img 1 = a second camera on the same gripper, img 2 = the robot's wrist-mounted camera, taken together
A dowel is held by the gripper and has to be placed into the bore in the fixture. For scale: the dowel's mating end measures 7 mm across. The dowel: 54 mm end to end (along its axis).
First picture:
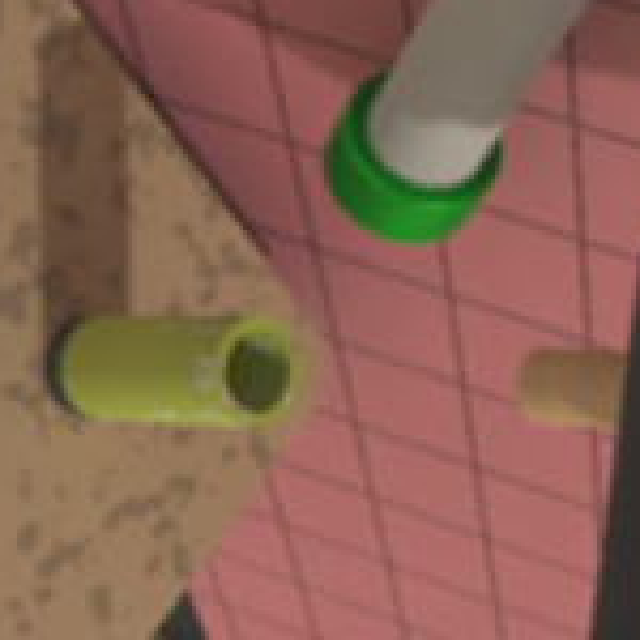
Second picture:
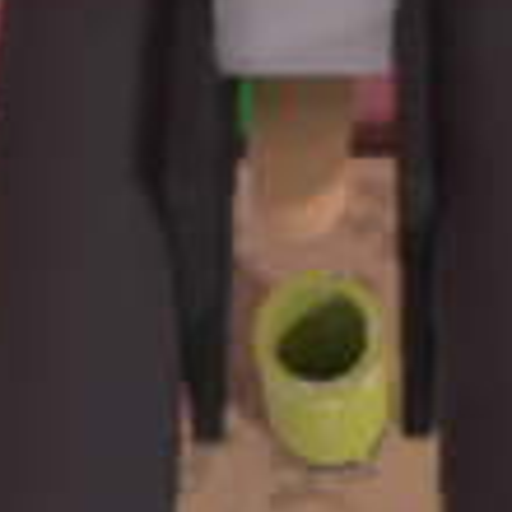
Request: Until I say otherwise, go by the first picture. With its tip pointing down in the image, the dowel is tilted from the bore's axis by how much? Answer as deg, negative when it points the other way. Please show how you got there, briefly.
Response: Tip at [535, 383]
10 mm back along its center line: [626, 390]
If it were straight, that would be at [624, 386]
The difference has a component of 4.0 px down in the image
At about 11.21 px/mm, that's 4.0 / 11.21 = 0.4 mm
Its tail end leans asin(0.4 / 10) = 2° that way, so its tip points up in the image
Final answer: -2
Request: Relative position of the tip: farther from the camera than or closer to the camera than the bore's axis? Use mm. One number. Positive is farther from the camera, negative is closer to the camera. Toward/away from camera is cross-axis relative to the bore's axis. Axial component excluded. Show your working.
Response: The first picture: tip at [535, 383], bore at [258, 371]
The second picture: tip at [298, 196], bore at [319, 334]
Let g be the gap along the axis, d the offset away from the first picture's camera, and s the offset downward in the first picture
s ≈ 0.3 mm
In the first picture it looks 24.2 mm out along the axis: 0.68 g + 0.73 d = 24.2
In the second picture it looks -0.2 mm across the axis (right is positive): 0.81 d + 0.58 s = -0.2
Solving: g = 36.1 mm, d = -0.5 mm
Final answer: -0.5
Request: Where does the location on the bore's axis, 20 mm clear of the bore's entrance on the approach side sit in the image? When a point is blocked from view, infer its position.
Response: [406, 376]
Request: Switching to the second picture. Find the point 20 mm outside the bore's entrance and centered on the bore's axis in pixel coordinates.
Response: [309, 260]
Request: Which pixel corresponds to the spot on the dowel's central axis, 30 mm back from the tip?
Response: [302, 31]
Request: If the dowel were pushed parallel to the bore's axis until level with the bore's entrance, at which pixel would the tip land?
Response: [317, 341]
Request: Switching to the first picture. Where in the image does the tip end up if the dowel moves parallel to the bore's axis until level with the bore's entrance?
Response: [254, 374]
